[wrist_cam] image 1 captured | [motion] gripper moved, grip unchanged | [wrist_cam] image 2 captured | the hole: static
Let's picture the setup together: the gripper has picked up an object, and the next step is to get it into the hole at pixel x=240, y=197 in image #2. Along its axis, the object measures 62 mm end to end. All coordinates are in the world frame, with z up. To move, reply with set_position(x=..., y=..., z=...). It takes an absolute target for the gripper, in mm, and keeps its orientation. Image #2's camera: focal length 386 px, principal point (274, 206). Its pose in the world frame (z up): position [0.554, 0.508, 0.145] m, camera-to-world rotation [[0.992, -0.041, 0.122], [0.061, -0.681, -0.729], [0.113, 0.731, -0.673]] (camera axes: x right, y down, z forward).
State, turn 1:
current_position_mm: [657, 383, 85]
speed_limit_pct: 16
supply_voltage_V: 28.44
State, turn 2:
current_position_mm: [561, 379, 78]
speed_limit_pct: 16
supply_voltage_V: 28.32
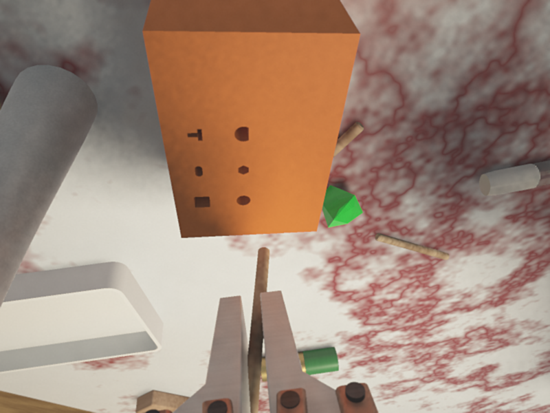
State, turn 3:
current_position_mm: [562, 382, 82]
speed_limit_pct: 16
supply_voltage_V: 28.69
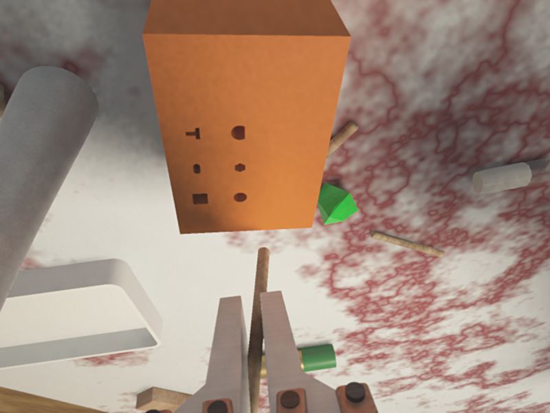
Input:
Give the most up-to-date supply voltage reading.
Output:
28.69 V
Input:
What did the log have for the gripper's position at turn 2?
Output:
[561, 379, 78]
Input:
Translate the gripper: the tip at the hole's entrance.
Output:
set_position(x=553, y=404, z=73)
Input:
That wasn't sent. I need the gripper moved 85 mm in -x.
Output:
set_position(x=477, y=382, z=82)
